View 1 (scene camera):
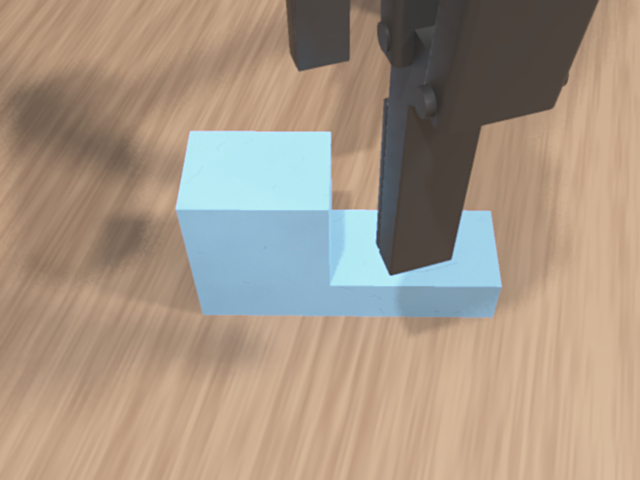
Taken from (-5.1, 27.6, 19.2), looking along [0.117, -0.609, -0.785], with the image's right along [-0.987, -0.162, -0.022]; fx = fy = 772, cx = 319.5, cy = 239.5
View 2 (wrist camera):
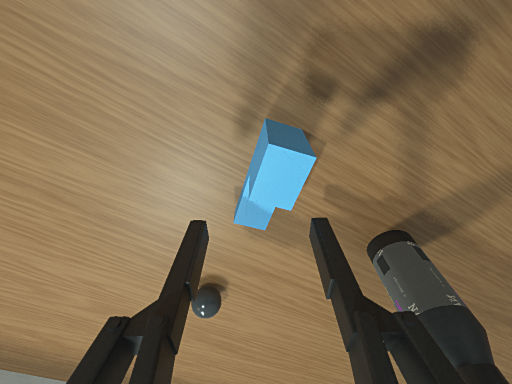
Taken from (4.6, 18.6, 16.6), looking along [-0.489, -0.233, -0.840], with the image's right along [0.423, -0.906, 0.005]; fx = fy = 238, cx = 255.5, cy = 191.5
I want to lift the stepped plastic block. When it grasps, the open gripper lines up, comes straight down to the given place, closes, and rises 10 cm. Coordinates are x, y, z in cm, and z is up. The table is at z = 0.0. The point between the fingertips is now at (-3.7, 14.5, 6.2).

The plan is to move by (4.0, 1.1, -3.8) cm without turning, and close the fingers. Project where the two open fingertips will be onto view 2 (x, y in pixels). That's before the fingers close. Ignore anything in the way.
(222, 138) and (317, 135)

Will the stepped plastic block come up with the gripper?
Yes.
